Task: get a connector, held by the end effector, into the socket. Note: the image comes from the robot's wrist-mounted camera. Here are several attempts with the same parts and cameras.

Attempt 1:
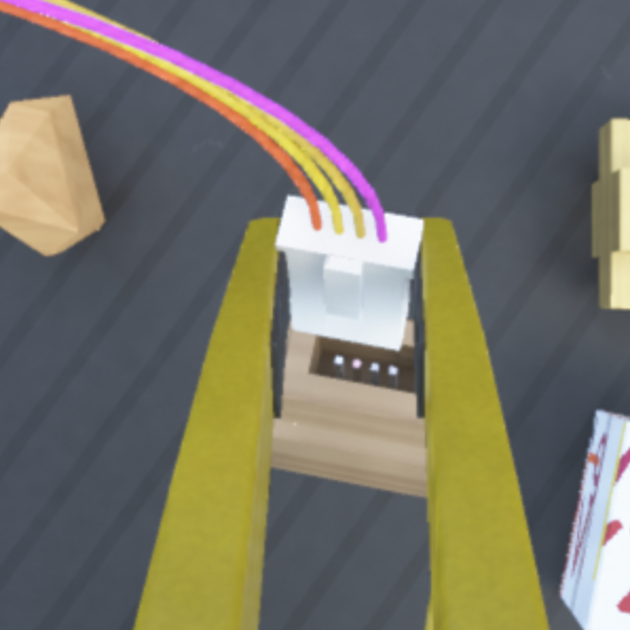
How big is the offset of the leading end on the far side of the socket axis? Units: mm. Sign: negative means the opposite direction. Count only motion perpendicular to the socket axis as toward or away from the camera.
0
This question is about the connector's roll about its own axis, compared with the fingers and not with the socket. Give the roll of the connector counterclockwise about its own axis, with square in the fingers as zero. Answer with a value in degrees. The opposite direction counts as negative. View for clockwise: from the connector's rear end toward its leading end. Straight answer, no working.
-11.3
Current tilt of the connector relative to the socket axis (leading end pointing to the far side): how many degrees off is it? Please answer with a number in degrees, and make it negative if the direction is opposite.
-2.4
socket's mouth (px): (365, 360)

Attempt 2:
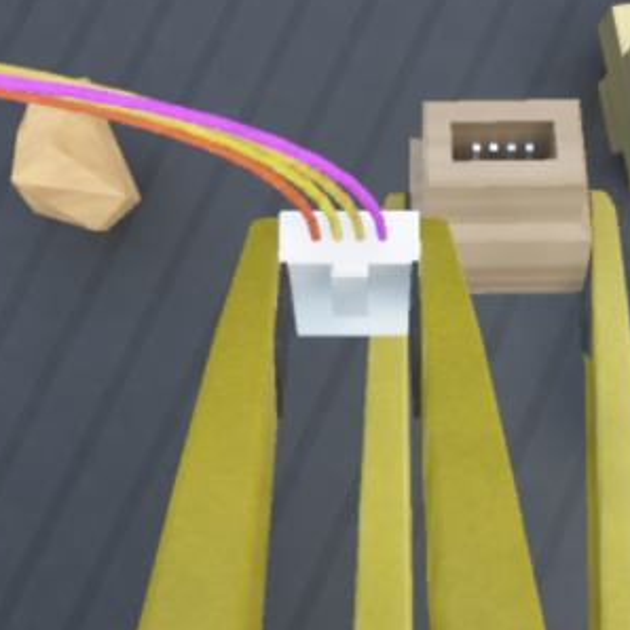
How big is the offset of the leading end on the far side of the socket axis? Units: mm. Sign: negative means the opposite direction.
-24
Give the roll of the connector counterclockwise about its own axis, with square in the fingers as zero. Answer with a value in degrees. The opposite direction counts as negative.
0.0
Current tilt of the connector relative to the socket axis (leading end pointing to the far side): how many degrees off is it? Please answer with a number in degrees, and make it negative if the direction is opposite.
4.9
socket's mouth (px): (503, 140)

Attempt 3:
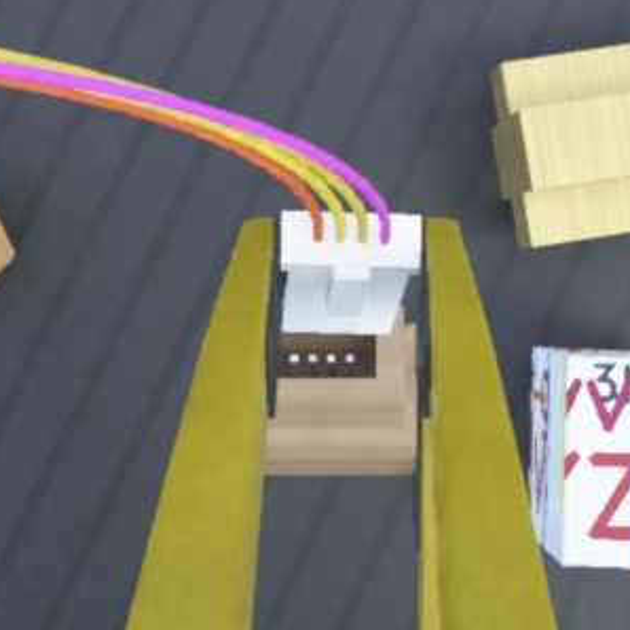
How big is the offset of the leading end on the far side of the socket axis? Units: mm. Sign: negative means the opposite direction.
1
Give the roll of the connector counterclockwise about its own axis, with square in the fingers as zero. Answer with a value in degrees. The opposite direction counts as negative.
0.0
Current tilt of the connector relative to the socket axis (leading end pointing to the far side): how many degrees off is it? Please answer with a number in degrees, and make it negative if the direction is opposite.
0.7
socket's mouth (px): (321, 354)
